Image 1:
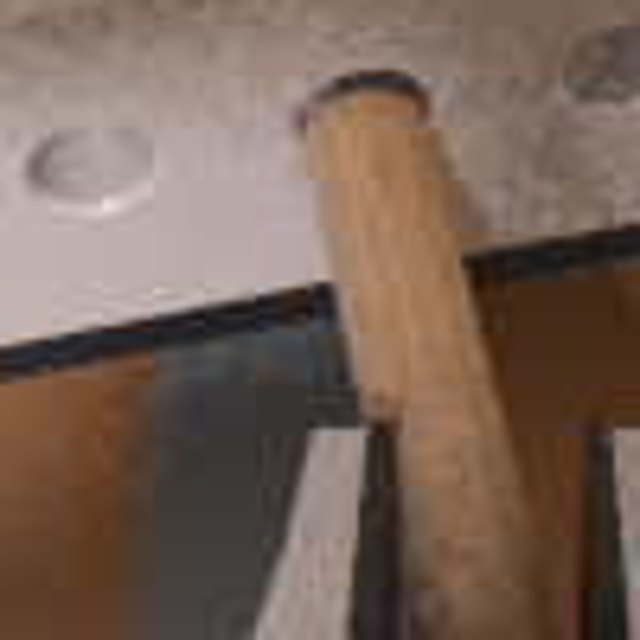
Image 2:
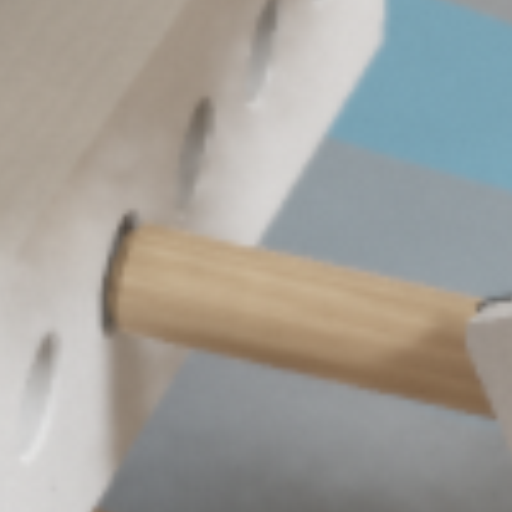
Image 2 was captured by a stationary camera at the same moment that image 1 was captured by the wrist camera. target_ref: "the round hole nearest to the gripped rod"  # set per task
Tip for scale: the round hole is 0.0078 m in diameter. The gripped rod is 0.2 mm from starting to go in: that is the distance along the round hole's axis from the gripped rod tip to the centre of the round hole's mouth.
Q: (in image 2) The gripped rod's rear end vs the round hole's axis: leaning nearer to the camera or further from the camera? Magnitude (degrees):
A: 0.2 degrees nearer

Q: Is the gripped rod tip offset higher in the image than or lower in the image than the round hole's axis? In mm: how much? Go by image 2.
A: 0 mm
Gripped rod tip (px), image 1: [360, 119]
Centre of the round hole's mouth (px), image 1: [362, 117]
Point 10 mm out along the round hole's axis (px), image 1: [396, 251]
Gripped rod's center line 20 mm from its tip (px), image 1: [428, 403]
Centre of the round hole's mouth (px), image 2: [120, 273]
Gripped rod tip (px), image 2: [121, 274]
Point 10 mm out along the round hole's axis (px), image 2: [271, 307]
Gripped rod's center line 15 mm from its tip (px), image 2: [349, 327]
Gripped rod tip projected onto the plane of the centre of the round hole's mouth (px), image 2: [119, 273]
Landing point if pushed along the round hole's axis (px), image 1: [359, 117]
